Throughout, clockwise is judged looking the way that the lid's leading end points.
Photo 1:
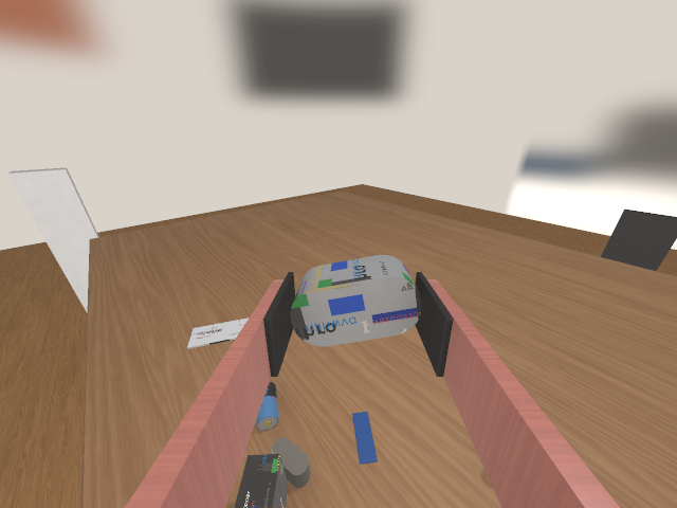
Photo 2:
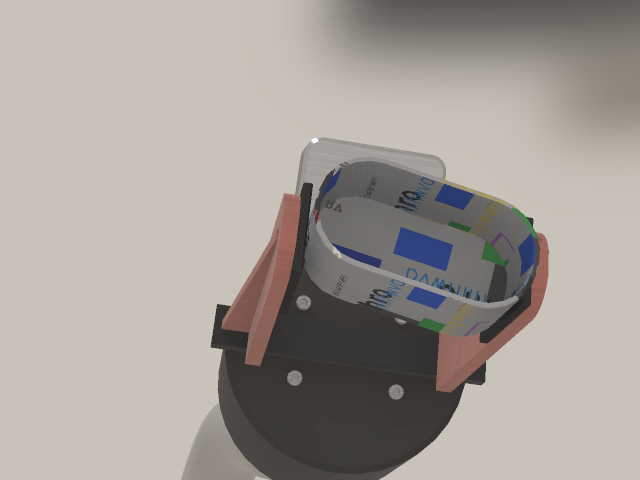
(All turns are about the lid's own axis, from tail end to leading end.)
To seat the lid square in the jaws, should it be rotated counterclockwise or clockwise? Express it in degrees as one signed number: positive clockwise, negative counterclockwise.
11.0
